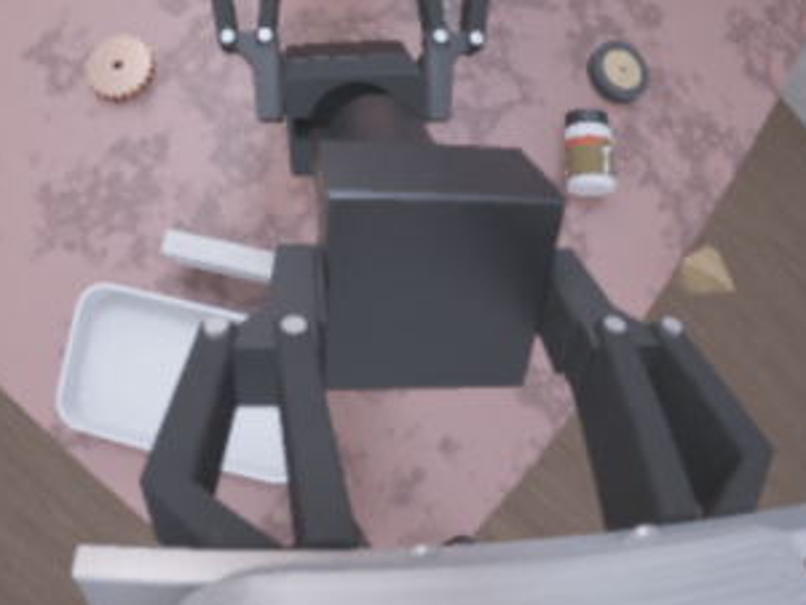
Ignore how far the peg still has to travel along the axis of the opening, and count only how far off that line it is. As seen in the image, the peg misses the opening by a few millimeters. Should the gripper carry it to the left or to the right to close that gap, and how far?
To the left, 6 mm
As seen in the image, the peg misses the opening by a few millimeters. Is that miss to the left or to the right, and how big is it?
To the right, 6 mm
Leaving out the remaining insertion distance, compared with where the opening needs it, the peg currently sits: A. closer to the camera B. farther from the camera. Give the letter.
B
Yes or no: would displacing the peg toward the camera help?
Yes
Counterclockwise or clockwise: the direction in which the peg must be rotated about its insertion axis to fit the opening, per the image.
counterclockwise
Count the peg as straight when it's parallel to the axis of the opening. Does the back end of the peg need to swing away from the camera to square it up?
Yes
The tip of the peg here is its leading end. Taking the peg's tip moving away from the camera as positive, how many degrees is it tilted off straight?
5°
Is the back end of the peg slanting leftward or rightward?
It slants rightward.
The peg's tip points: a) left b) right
a
